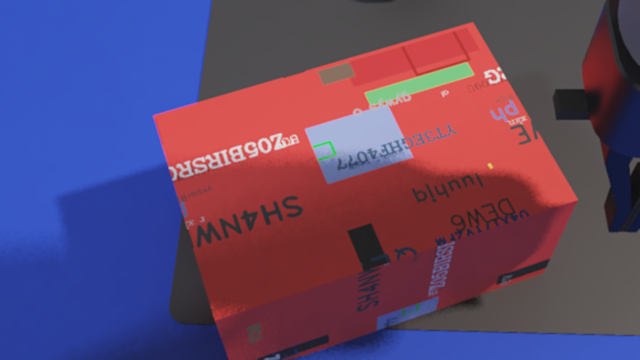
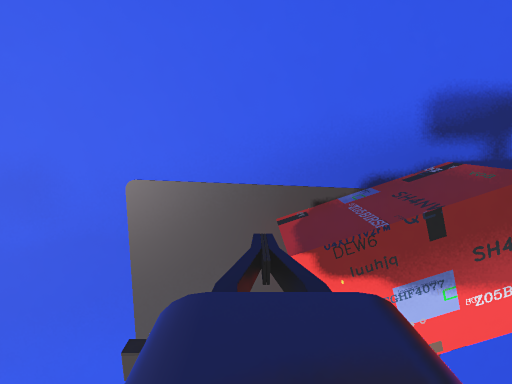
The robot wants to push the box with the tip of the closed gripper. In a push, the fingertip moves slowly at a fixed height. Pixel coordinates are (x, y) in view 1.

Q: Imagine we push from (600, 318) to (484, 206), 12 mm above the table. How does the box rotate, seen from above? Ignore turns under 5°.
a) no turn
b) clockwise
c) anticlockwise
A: c
